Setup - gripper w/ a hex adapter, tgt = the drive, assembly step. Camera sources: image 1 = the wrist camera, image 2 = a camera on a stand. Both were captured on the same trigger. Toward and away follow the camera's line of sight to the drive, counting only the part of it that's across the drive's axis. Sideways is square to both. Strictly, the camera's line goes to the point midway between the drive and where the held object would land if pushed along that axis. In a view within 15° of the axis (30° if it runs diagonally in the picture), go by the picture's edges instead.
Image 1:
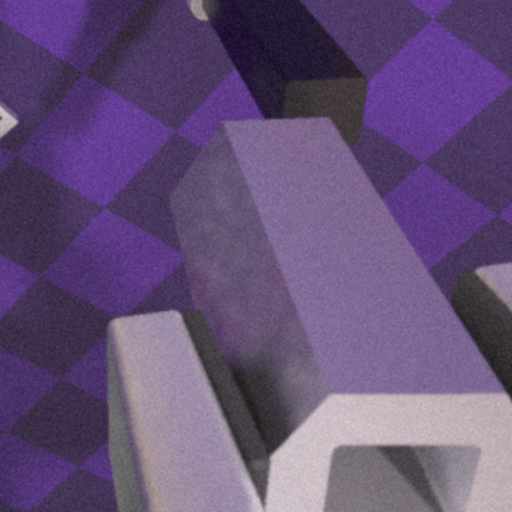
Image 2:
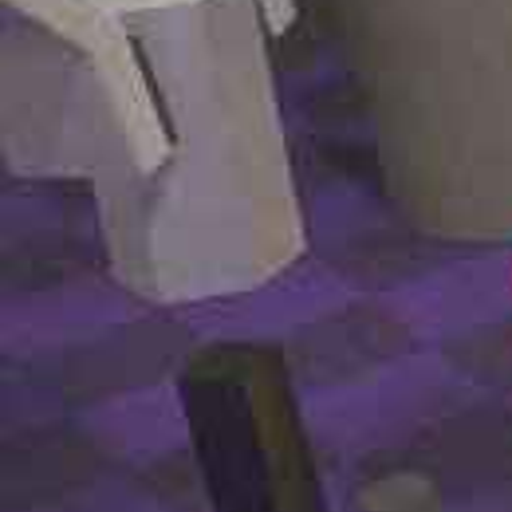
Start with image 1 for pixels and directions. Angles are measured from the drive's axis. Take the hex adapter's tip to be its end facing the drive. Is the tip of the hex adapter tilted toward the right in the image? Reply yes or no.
yes
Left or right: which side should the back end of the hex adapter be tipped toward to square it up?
Right
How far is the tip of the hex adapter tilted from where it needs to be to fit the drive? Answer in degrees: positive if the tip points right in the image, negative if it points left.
+2°
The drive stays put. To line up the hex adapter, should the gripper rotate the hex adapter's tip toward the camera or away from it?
Rotate the tip 3° toward the camera.
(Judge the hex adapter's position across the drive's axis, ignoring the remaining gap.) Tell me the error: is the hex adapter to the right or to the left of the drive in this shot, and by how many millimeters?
To the left, 13 millimeters
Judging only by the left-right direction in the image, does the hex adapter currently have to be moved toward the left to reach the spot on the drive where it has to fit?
No
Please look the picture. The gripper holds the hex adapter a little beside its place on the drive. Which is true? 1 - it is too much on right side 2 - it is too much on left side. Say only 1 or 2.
2
